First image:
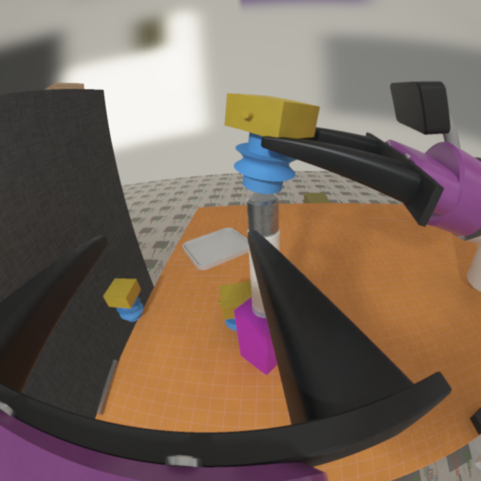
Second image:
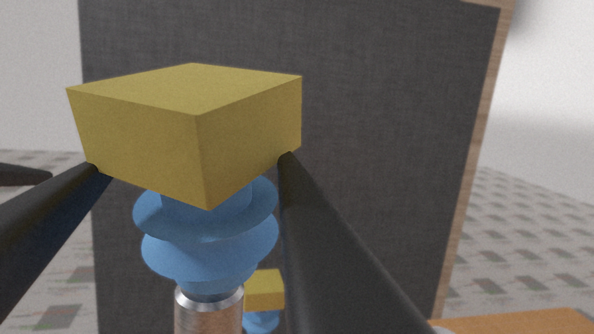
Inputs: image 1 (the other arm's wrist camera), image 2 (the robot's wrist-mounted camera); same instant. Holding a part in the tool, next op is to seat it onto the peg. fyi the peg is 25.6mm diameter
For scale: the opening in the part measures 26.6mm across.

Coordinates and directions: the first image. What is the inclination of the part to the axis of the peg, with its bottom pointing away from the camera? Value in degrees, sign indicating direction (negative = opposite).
7
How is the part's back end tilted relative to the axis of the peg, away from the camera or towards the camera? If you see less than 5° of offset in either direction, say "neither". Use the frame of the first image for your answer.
Towards
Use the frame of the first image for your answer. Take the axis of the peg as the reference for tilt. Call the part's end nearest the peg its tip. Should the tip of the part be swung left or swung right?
It should be swung right.
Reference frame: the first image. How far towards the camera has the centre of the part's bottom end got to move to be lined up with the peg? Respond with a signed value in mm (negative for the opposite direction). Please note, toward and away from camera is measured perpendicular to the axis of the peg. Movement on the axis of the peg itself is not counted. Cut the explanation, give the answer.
1.9
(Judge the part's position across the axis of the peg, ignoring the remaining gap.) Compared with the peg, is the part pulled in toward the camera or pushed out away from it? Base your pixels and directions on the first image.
Pushed out
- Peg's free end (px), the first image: (262,197)
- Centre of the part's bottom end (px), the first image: (262,185)
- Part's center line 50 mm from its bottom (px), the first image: (271,121)
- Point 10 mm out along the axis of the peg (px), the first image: (261,185)
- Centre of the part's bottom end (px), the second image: (216,262)
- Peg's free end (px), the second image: (210,284)
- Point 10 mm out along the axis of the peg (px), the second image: (211,260)
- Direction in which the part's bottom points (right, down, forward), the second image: [-0.01, 0.90, 0.44]
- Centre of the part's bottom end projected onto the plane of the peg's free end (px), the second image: (215,284)
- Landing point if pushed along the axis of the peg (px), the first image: (262,196)
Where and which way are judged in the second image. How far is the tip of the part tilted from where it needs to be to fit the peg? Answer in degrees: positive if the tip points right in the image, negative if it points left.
+7°
